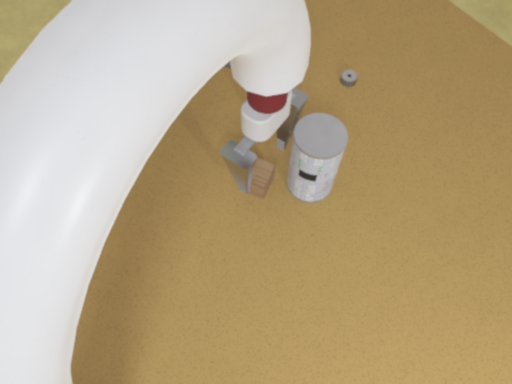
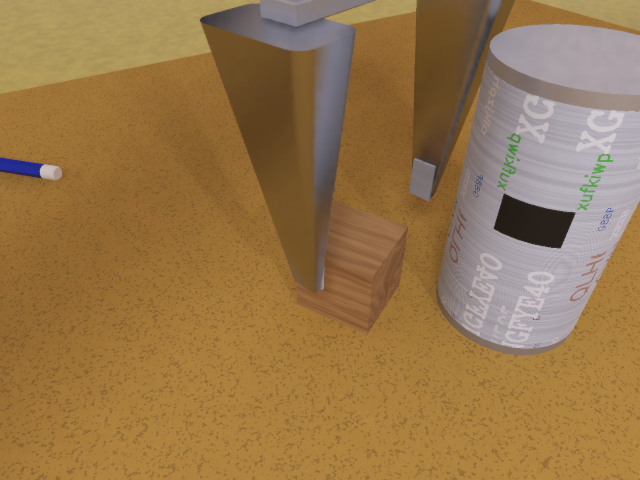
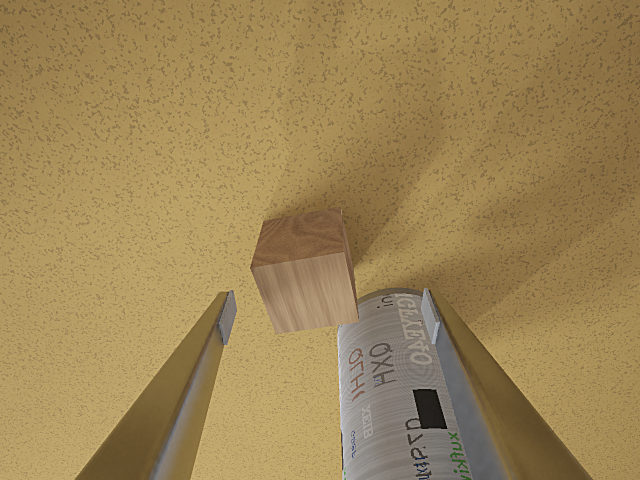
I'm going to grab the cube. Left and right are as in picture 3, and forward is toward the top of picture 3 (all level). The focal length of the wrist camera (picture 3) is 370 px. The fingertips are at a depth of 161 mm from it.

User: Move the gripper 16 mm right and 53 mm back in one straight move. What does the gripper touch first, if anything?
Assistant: The can

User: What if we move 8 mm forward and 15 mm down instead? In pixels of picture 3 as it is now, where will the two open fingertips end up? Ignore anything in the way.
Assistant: (240, 264) and (417, 262)

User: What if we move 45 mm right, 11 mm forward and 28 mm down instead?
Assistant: (336, 243) and (506, 241)

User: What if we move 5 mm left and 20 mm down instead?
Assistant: (232, 271) and (401, 269)

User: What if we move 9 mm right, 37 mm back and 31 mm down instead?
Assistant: (270, 313) and (415, 312)

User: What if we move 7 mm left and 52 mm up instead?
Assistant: (179, 410) and (435, 409)

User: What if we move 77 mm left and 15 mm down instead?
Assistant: (79, 277) and (250, 275)

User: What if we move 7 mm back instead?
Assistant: (237, 311) and (420, 309)

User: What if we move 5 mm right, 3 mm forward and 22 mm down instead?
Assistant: (254, 263) and (423, 261)
